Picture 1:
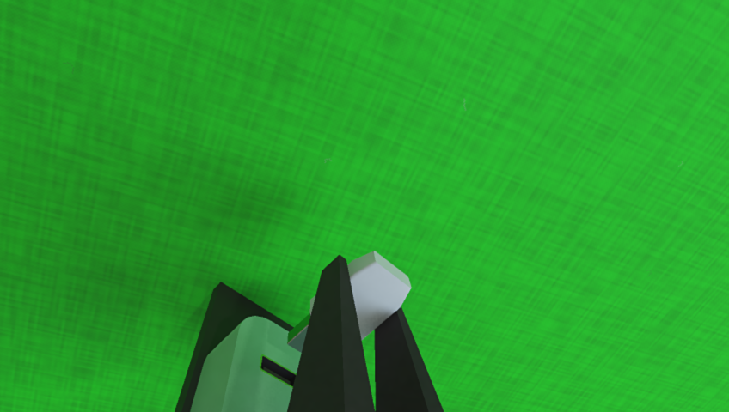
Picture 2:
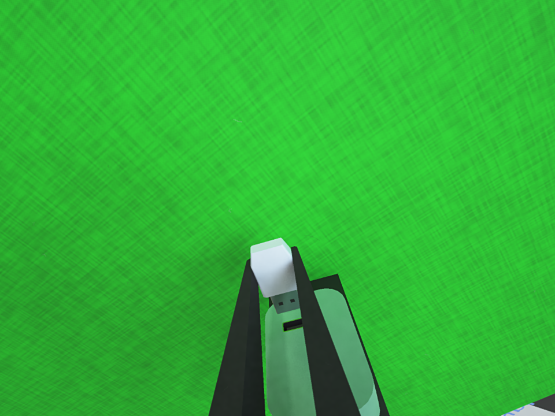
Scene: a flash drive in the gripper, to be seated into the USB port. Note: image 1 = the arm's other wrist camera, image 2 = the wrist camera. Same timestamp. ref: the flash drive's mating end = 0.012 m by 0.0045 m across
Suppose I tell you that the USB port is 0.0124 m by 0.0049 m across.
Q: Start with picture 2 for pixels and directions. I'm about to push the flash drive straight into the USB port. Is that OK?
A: Yes. It's lined up and straight, so slide it straight in.
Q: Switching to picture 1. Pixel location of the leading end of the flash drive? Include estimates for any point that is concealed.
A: [303, 349]
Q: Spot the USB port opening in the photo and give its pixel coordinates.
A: [278, 371]
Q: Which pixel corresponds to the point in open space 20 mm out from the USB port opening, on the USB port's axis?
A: [325, 330]
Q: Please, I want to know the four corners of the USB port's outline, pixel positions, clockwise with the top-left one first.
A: [262, 355], [296, 375], [295, 388], [260, 368]
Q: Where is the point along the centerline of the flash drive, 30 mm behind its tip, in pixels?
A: [378, 282]
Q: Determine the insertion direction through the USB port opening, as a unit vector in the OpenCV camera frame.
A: [-0.69, 0.67, 0.27]
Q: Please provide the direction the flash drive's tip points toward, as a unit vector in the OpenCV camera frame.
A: [-0.69, 0.67, 0.27]
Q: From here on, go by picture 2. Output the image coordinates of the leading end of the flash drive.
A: [289, 307]
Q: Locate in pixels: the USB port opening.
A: [296, 324]
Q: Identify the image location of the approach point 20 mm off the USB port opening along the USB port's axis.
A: [284, 293]
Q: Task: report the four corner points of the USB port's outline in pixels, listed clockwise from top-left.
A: [283, 323], [308, 316], [309, 325], [283, 331]
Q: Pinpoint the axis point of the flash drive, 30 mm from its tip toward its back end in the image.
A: [270, 255]
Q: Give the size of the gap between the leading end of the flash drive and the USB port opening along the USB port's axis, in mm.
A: 11.0 mm
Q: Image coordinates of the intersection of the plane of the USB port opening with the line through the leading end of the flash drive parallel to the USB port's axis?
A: [295, 324]
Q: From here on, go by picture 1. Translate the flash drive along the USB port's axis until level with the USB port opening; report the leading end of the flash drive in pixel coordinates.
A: [278, 371]
